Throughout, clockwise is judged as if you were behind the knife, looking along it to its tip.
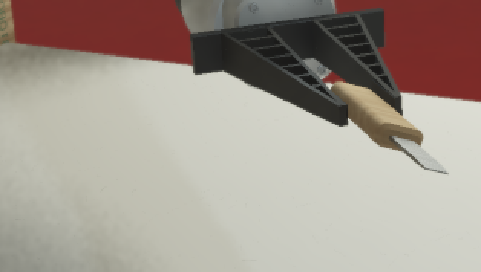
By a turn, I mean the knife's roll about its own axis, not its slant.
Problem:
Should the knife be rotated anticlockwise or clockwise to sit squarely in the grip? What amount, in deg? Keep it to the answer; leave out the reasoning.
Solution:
clockwise, 23°
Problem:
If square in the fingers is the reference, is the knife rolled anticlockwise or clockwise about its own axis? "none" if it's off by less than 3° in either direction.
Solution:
anticlockwise
